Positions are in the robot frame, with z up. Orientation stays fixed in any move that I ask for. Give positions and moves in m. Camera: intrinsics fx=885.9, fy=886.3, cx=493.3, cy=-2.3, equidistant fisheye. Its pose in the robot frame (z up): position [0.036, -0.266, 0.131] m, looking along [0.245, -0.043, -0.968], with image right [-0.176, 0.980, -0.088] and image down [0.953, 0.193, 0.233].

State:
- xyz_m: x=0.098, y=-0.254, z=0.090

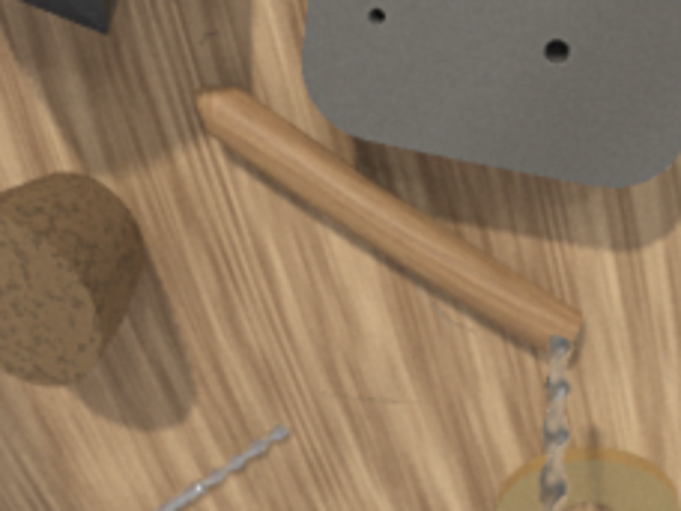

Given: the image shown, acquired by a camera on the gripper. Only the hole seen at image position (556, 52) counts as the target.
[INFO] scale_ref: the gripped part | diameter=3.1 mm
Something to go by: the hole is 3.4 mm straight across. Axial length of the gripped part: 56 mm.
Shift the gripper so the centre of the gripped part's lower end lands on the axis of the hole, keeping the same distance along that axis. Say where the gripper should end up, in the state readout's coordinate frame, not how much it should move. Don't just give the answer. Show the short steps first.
Now at x=0.098, y=-0.254, z=0.090
Move by x=-0.027, y=-0.007, z=0.000
x: 0.098 - 0.027 = 0.071
y: -0.254 - 0.007 = -0.261
z: 0.090 + 0.000 = 0.090
So: x=0.071, y=-0.261, z=0.090

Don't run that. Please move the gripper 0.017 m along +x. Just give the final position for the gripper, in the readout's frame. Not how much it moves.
x=0.115, y=-0.254, z=0.090
